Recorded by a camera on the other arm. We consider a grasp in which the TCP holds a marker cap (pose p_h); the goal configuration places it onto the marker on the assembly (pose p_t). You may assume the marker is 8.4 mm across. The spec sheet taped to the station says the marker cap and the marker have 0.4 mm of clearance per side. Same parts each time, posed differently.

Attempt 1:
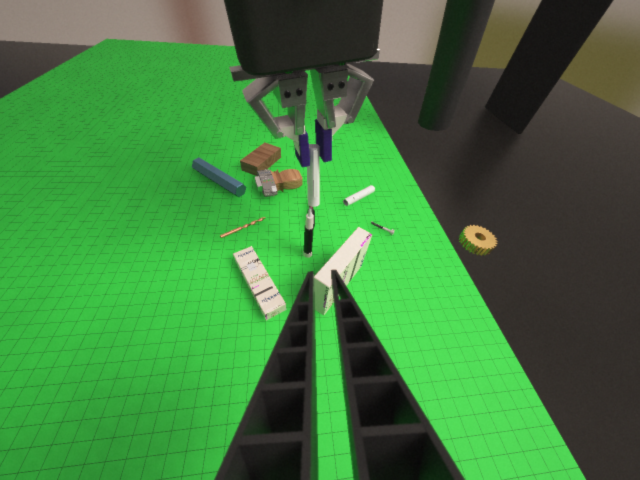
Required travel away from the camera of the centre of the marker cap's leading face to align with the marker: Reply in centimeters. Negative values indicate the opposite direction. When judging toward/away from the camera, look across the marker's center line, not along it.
-0.1
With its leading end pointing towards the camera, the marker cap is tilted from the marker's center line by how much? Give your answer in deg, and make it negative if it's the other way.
10
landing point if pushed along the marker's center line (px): [313, 207]

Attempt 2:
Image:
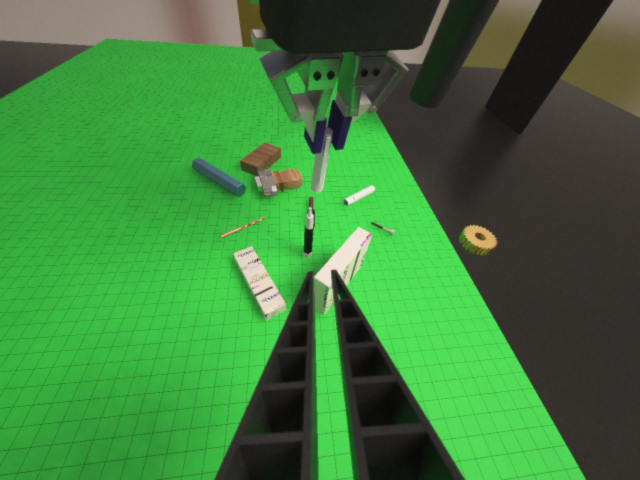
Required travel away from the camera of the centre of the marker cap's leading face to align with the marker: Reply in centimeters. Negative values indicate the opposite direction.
-0.1
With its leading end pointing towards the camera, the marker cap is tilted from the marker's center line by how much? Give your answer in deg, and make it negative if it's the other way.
-1
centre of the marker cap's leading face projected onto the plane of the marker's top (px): [315, 207]

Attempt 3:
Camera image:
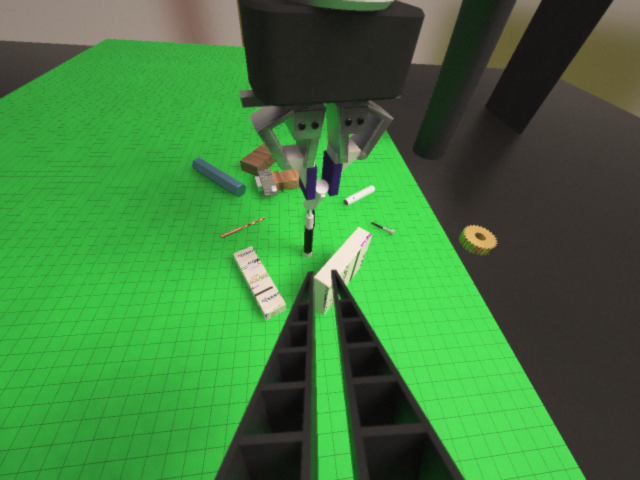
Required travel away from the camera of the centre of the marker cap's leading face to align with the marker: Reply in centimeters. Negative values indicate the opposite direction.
0.0
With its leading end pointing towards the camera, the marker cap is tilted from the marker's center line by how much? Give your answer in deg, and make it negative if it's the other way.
-34
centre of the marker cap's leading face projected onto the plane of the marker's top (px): [308, 208]
